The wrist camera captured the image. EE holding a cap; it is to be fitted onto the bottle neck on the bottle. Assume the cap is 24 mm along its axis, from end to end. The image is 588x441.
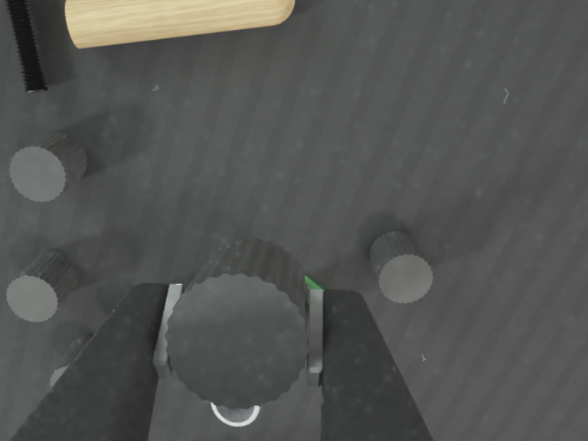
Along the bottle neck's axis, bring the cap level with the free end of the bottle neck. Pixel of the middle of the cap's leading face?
[298, 246]
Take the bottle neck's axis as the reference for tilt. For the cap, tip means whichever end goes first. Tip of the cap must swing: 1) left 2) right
2
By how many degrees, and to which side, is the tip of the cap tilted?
10° to the left
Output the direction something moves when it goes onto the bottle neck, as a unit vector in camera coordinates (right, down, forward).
[0.25, -0.25, 0.93]
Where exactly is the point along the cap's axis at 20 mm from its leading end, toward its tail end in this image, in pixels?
[239, 332]
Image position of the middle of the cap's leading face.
[252, 292]
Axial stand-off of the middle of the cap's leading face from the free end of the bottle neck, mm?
41.3 mm
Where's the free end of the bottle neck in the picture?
[234, 403]
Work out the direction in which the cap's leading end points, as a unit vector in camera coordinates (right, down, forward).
[0.08, -0.26, 0.96]
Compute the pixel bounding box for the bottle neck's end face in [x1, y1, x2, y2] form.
[210, 380, 259, 426]
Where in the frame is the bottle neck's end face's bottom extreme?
[234, 426]
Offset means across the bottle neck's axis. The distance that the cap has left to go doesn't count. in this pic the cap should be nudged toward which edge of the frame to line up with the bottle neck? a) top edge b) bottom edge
b
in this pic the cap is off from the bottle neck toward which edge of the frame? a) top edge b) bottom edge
a
